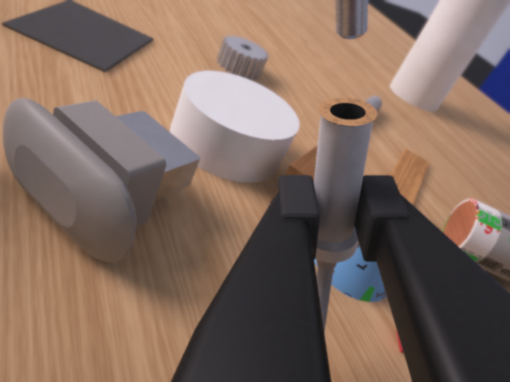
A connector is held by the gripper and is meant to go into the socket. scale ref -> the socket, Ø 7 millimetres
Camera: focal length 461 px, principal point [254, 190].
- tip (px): [351, 35]
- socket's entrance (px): [347, 111]
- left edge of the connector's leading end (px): [340, 36]
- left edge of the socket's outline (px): [329, 109]
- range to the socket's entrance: 9.3 cm
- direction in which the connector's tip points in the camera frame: [0.12, 0.81, 0.58]
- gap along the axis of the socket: 10 mm
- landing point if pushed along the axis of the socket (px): [345, 80]

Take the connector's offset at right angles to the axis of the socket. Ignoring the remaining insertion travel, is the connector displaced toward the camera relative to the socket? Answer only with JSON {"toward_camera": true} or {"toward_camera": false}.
{"toward_camera": false}

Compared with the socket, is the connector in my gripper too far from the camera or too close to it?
It's too far from the camera.

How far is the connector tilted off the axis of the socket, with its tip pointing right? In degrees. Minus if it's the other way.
7

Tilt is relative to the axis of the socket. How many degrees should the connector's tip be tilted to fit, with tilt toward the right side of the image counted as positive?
-7°
